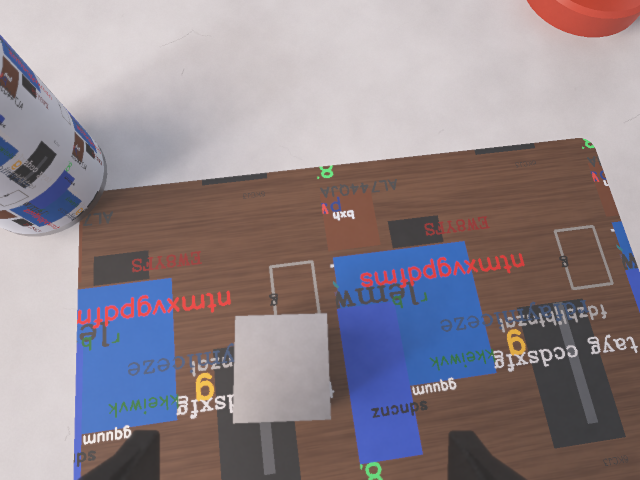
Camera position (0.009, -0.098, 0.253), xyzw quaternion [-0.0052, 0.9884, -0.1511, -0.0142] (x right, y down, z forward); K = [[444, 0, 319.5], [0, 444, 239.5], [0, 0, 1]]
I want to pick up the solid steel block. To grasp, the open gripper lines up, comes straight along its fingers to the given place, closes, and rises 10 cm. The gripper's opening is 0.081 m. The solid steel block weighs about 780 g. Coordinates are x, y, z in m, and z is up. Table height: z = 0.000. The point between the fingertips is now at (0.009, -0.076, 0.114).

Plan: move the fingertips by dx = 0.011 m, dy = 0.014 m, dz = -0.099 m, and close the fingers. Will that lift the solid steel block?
No.

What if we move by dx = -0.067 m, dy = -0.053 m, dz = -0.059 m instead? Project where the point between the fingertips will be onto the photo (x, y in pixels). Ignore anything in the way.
(455, 307)

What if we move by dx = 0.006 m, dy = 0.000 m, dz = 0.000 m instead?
(282, 461)
